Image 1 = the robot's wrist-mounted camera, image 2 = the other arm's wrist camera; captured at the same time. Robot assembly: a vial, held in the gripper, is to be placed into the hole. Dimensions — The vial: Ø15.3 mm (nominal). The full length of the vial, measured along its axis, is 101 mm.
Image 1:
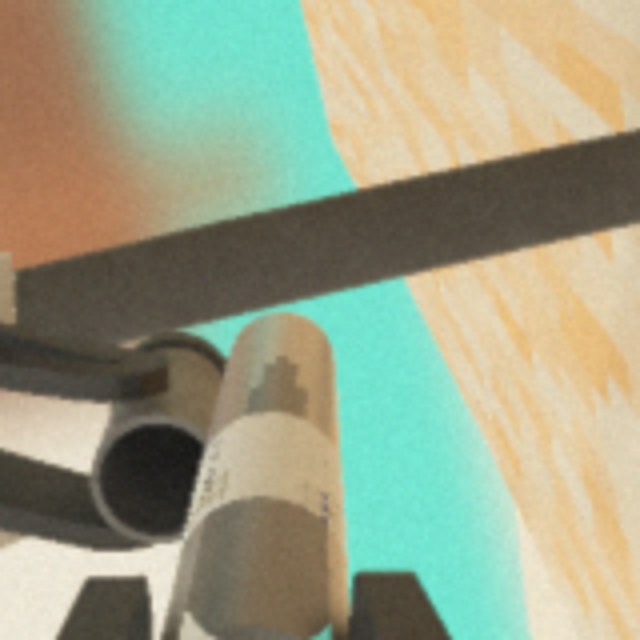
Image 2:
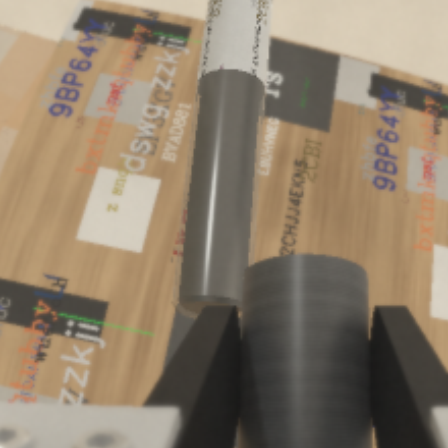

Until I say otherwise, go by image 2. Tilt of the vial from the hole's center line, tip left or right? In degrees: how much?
1.6° left
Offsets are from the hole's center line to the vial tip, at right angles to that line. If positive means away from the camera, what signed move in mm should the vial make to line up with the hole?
-20.0 mm
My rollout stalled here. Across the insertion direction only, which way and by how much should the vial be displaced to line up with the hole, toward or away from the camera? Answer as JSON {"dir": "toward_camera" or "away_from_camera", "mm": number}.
{"dir": "toward_camera", "mm": 20.0}
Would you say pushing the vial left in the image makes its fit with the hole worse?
Yes
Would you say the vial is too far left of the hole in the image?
Yes
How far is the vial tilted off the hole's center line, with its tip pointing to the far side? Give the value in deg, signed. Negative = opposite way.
3.2
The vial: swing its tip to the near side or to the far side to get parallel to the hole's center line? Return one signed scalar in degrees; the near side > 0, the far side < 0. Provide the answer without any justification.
3.2
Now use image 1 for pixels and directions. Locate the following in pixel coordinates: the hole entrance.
[158, 480]
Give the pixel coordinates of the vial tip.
[282, 361]
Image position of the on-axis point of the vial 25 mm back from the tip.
[277, 411]
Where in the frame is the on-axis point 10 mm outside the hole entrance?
[153, 502]
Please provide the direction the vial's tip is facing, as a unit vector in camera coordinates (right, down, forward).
[0.05, -0.40, 0.92]
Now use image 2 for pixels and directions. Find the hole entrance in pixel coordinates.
[305, 278]
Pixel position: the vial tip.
[211, 311]
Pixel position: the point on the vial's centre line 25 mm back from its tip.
[221, 192]
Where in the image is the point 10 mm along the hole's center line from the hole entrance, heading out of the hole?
[305, 223]
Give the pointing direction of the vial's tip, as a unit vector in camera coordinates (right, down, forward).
[-0.03, 0.96, -0.28]
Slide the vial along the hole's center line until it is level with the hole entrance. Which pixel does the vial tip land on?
[211, 314]
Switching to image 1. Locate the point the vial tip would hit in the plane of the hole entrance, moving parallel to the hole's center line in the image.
[282, 360]
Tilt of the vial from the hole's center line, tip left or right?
right
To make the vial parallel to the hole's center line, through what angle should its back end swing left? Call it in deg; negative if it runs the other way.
-2.9
